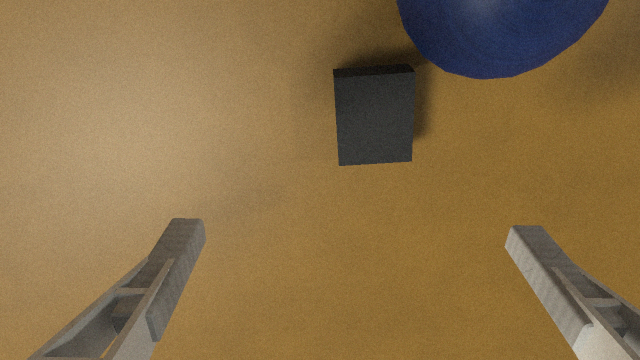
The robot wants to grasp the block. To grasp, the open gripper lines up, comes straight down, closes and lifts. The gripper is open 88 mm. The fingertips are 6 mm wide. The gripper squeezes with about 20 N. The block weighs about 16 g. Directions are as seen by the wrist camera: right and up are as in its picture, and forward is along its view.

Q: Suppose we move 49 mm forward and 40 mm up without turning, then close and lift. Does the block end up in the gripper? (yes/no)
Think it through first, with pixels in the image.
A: Open fingertips: (240, 121) and (448, 125)
Their height above the table: 6 mm
Way in: clear.
The fingers overlap it by 10 mm from their tips.
Width at the pads: 30 mm
Once gripped, the pads press on it head-on.
Weight: about 16 g
Center of mass: (372, 115), 4 mm horizontally from the middle of where it's gripped
The pads can hold that.
Answer: yes

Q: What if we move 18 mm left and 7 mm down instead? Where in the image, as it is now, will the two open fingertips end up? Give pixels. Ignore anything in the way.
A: (143, 255) and (444, 261)
